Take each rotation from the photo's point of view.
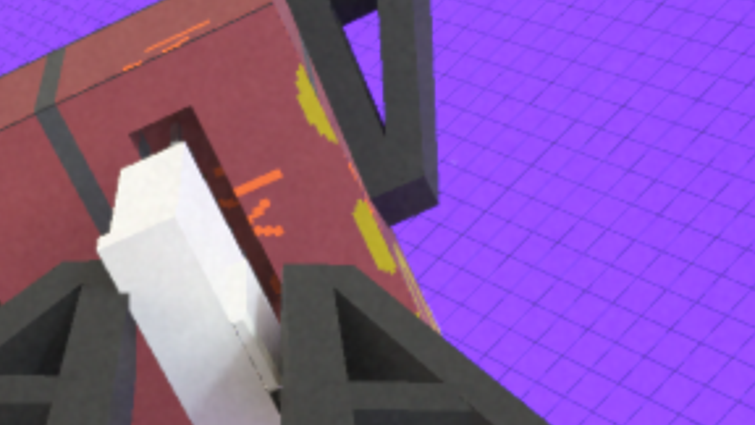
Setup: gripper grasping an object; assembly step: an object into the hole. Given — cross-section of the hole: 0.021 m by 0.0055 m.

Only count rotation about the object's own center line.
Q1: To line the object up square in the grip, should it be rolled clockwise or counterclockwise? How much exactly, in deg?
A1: 26° clockwise
